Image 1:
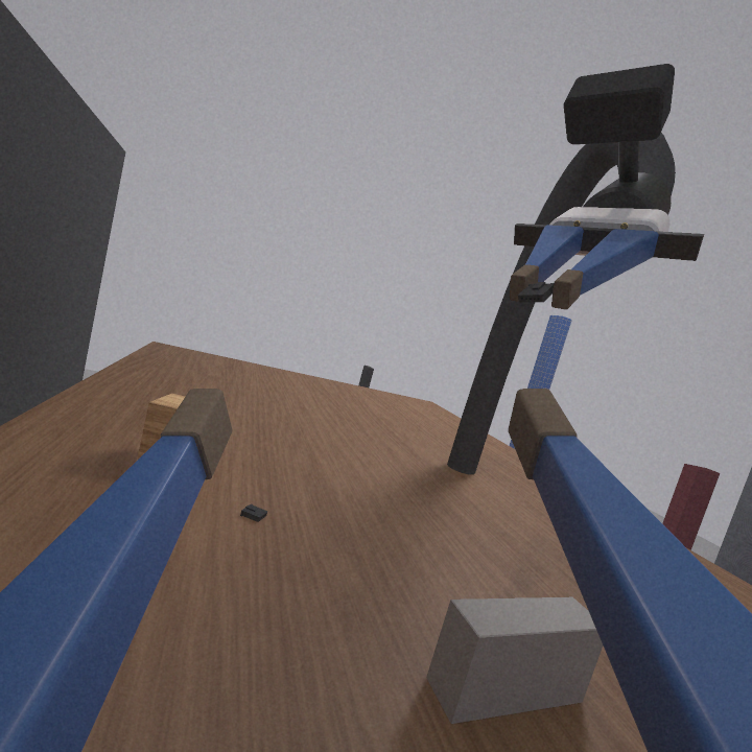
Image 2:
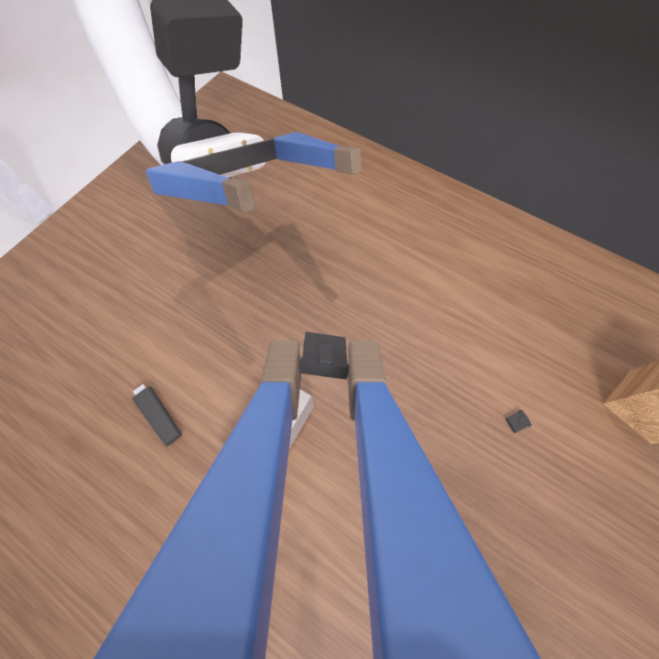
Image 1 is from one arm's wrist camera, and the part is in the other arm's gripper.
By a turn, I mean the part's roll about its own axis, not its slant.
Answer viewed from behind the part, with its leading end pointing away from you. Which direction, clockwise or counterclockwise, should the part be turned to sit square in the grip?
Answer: counterclockwise
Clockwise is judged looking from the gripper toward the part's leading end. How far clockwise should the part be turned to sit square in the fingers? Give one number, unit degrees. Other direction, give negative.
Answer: -10.3
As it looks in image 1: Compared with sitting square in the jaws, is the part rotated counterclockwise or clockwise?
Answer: counterclockwise
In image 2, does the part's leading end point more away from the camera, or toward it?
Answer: away
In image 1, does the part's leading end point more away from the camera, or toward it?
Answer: toward
